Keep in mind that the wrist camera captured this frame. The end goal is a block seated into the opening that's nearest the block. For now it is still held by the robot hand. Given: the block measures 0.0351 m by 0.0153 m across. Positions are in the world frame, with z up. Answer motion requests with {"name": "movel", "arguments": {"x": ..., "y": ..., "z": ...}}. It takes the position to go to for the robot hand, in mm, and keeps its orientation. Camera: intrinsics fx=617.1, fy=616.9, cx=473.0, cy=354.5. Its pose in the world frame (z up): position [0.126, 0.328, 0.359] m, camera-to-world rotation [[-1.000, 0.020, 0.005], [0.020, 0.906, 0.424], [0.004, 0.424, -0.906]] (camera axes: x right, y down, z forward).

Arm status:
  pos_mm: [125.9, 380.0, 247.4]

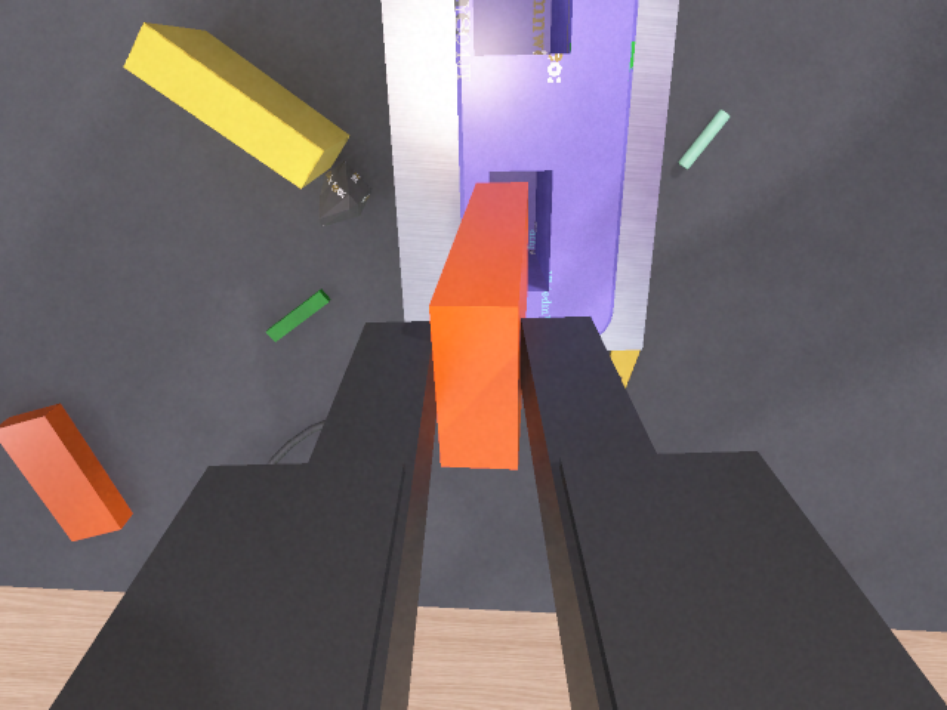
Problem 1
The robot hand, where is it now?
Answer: [125.9, 380.0, 247.4]

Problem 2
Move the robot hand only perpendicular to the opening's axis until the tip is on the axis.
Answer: {"name": "movel", "arguments": {"x": 119.6, "y": 381.5, "z": 247.4}}
